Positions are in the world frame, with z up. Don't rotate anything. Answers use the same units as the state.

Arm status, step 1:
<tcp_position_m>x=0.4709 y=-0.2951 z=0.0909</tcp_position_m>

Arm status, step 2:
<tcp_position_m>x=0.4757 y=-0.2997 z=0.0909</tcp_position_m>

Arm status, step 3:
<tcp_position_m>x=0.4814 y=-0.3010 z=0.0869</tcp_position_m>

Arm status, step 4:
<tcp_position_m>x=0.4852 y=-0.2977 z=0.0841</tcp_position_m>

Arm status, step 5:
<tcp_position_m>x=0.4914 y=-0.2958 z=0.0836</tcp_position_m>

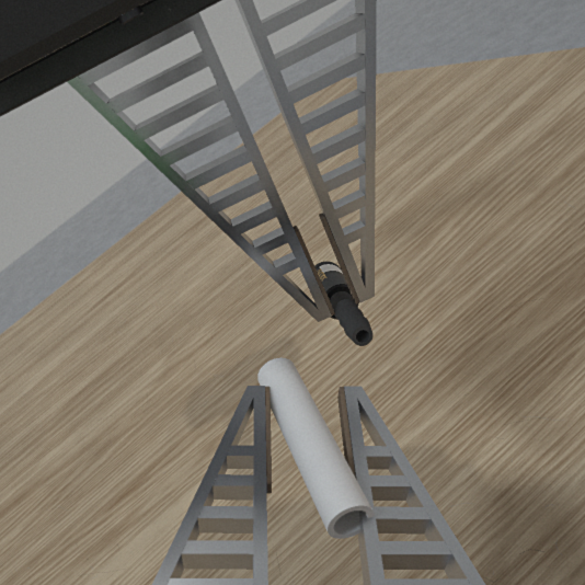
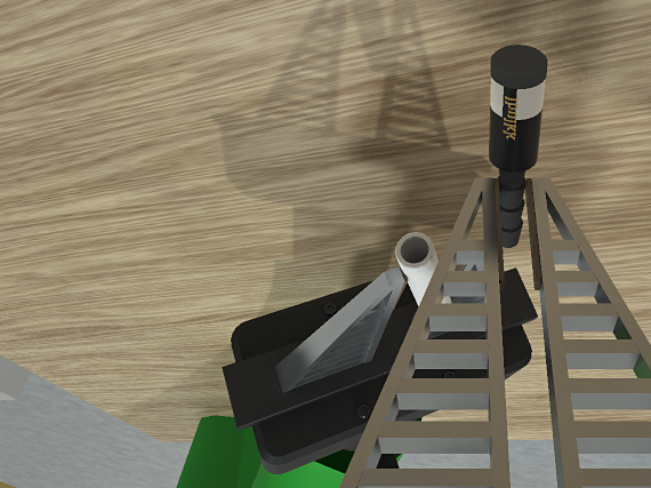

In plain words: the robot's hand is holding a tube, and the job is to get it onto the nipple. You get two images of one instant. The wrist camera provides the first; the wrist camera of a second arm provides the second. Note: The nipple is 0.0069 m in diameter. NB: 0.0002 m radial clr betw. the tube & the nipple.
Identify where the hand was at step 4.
x=0.4852 y=-0.2977 z=0.0841
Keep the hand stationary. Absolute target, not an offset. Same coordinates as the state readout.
x=0.4914 y=-0.2958 z=0.0836
